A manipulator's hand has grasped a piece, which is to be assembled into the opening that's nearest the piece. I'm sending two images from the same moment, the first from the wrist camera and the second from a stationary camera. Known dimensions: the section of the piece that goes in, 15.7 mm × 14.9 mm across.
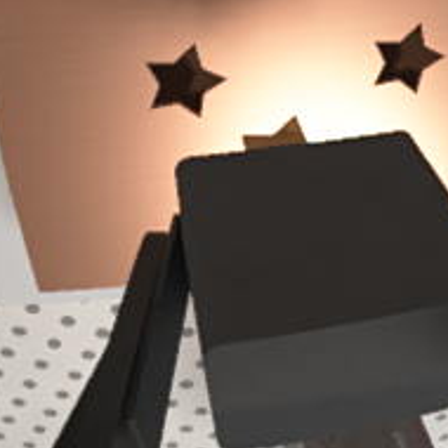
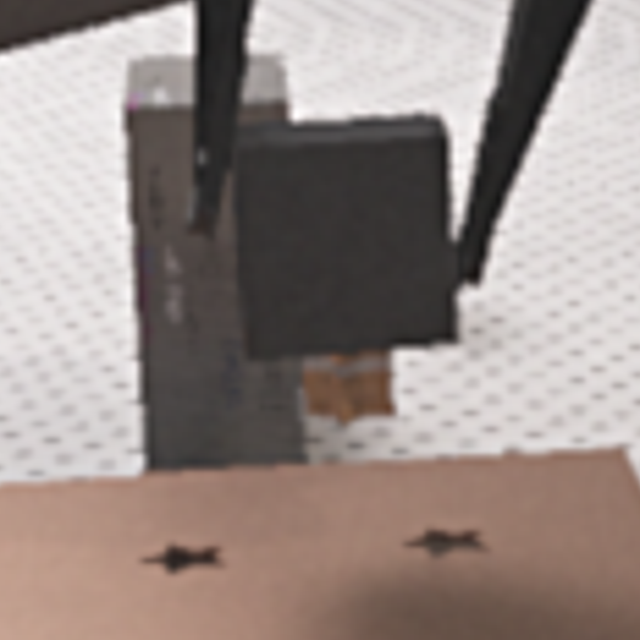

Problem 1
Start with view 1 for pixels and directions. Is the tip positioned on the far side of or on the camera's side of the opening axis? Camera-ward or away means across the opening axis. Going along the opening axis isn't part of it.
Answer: far side
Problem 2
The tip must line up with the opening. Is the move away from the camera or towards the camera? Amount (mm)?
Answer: 4.9 mm towards
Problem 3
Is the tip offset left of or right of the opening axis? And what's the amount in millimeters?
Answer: 14.0 mm right
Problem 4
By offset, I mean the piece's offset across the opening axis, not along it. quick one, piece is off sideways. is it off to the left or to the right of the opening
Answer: to the right
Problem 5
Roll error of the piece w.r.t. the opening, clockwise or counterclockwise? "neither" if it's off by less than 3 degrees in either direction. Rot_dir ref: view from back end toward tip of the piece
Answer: neither
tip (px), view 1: [281, 153]
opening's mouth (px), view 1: [183, 83]
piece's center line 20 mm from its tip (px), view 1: [308, 227]
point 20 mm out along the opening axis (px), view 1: [191, 138]
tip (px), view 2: [354, 412]
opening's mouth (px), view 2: [446, 541]
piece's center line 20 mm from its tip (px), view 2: [348, 299]
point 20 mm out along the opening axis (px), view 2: [442, 430]
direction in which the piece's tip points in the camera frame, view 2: [0.04, 0.96, 0.27]
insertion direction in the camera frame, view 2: [0.02, 0.96, 0.26]
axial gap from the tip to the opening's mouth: 23.2 mm
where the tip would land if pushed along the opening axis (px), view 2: [360, 541]
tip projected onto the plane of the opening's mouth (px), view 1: [259, 89]
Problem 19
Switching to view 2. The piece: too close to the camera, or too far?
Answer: Too far
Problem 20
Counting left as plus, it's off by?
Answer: 14.7 mm
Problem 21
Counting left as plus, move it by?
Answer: -14.7 mm
